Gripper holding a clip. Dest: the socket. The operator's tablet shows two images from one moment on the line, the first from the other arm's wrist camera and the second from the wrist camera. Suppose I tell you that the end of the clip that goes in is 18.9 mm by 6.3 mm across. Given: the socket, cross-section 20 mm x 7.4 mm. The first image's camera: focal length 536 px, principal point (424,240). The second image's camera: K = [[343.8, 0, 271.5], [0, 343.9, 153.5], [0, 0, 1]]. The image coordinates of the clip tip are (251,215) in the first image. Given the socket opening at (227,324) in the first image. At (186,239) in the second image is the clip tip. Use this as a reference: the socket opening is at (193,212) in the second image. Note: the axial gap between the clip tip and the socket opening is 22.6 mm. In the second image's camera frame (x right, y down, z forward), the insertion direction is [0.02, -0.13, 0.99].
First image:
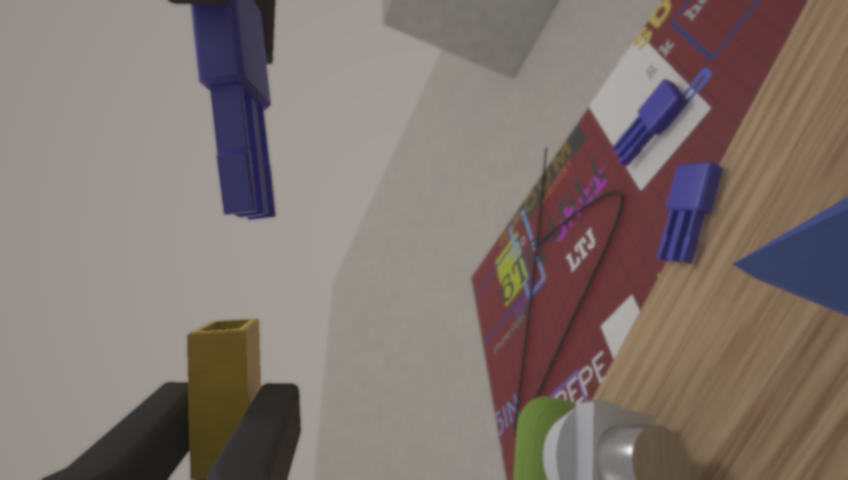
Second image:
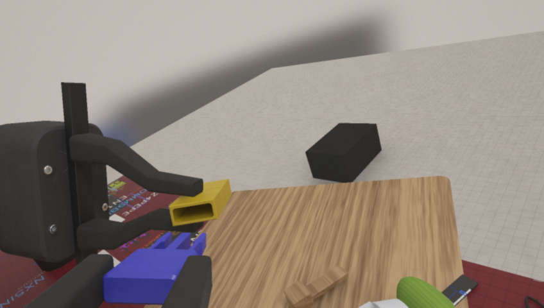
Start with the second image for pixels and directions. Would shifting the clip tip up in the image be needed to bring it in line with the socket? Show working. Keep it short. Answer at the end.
Leading end at (186,239), socket at (193,212)
Gap along the axis ≈ 22.6 mm
Pushed straight in, it lands at (199,222)
Its miss has a component of 9.6 px down in the image
Scale that way ≈ 1.95 px/mm
Offset = 9.6 / 1.95 = 4.9 mm
=> Yes
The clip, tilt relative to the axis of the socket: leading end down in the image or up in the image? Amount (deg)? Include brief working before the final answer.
Leading end at (186,239)
30 mm back along its center line: (162,265)
If it were straight, that would be at (163,272)
The difference has a component of 6.5 px up in the image
At about 2.74 px/mm, that's 6.5 / 2.74 = 2.4 mm
Its back end leans asin(2.4 / 30) = 5° that way, so its leading end points down in the image
=> 5° down
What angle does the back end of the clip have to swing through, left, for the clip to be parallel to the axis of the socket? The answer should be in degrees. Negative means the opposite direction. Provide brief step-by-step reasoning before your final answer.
Leading end at (186,239)
30 mm back along its center line: (162,265)
If it were straight, that would be at (163,272)
The difference has a component of 0.8 px left
At about 2.87 px/mm, that's 0.8 / 2.87 = 0.3 mm
Its back end leans asin(0.3 / 30) = 1° that way, so its leading end points right
=> -1
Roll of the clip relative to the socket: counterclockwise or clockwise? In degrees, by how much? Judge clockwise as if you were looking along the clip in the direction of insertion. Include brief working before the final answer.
Across its leading end, its midline runs from (167,239) to (206,240)
Matched to the socket, that would run from (167,242) to (206,236)
So it's rolled about 10° clockwise
=> 10° clockwise
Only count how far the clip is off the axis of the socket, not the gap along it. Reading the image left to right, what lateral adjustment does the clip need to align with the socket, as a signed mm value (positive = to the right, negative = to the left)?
-2.8 mm
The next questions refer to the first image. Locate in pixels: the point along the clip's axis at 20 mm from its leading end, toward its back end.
(241,124)
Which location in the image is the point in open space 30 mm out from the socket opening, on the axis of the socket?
(223,180)
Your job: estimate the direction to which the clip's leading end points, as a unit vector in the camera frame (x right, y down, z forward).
[0.12, 0.99, -0.03]
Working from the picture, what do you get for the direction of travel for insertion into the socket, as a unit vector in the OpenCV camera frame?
[0.04, 1.00, -0.04]
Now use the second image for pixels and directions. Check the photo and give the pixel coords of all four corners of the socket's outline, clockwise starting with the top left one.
(171,209), (211,202), (214,216), (175,223)
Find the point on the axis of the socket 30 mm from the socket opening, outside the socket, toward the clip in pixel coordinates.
(174,234)
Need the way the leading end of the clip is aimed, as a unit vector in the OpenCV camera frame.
[0.03, -0.05, 1.00]
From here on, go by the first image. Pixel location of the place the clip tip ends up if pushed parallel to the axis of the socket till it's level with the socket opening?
(255,322)
